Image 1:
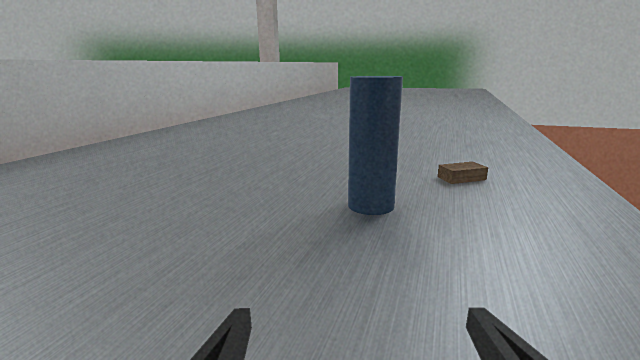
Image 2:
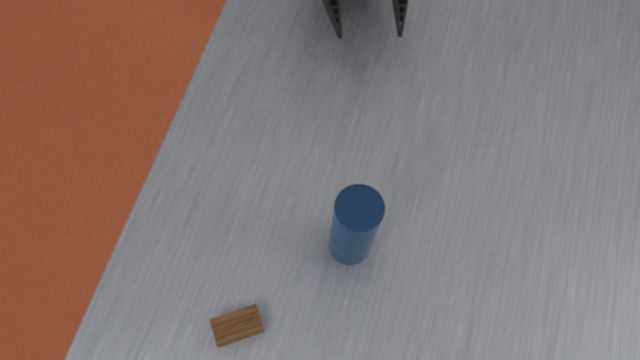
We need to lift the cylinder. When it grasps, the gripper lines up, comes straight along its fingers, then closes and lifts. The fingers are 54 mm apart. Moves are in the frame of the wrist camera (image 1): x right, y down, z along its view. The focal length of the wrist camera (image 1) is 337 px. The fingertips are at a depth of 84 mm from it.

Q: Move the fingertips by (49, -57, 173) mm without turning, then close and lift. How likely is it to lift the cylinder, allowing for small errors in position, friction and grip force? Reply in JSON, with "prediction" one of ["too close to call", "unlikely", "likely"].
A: {"prediction": "unlikely"}
